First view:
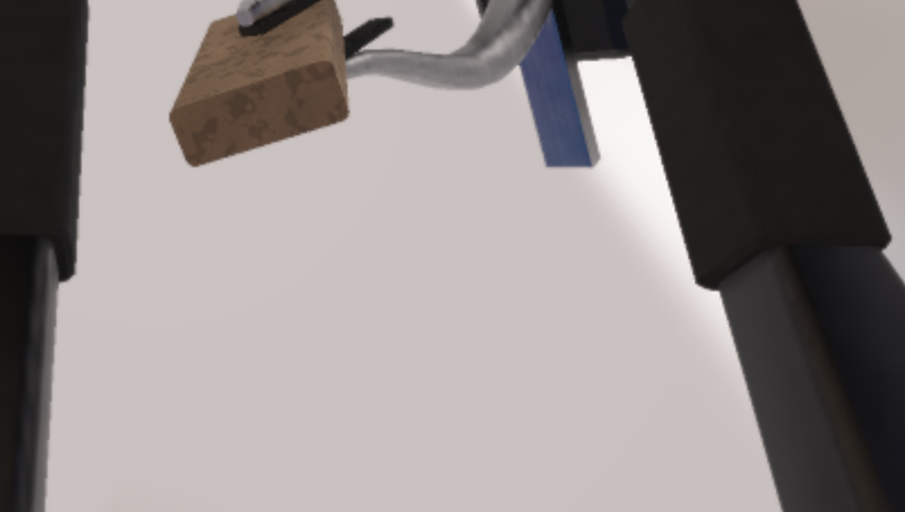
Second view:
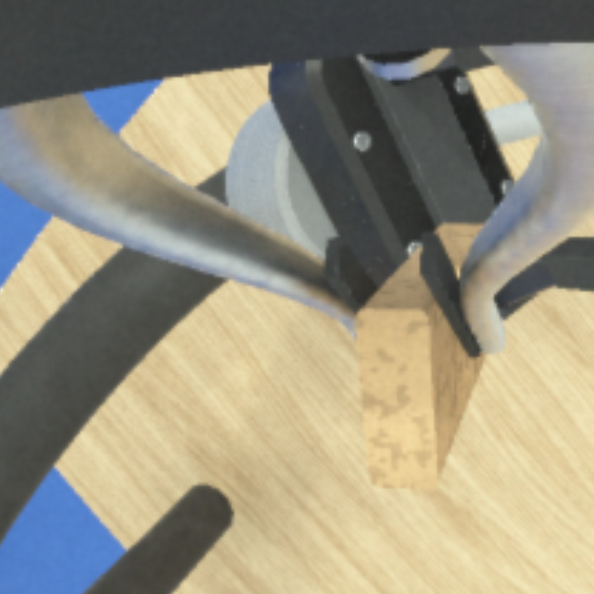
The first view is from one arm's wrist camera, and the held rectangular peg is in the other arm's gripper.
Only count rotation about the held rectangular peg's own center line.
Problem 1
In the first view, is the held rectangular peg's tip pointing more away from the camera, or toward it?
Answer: toward
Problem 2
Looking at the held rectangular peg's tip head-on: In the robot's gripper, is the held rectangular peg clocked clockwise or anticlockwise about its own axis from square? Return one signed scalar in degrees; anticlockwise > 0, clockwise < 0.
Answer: +3
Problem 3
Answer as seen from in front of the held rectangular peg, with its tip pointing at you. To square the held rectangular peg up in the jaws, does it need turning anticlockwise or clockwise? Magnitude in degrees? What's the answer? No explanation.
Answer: 3 degrees clockwise
